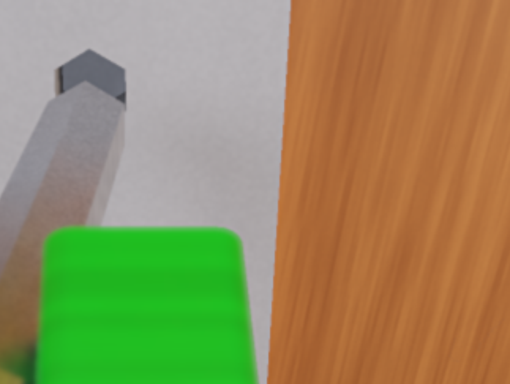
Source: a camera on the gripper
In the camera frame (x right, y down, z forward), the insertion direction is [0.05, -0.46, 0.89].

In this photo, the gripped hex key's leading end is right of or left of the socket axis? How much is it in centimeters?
0.0 cm
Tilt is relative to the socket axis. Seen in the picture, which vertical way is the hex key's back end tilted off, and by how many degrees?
Down, 6.7°
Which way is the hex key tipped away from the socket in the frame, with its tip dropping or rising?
rising
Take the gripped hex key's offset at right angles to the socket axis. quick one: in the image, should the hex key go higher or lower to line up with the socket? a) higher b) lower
a
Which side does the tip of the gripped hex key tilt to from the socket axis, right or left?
right
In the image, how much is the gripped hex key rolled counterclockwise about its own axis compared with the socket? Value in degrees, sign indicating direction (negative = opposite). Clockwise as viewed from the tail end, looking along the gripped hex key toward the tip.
-0.9
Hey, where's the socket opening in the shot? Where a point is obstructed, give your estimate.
(90, 90)
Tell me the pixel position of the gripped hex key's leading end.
(87, 122)
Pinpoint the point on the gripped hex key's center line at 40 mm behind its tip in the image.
(10, 319)
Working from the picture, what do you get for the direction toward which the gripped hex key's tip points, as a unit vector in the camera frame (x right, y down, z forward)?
[0.13, -0.55, 0.82]
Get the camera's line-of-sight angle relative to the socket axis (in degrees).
13.0 degrees
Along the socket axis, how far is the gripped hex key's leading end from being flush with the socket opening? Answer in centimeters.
Hard to tell from nearly end-on: roughly 0.1 to 1.5 cm. A side view would settle it.
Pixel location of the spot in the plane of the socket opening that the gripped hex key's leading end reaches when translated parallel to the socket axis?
(93, 96)
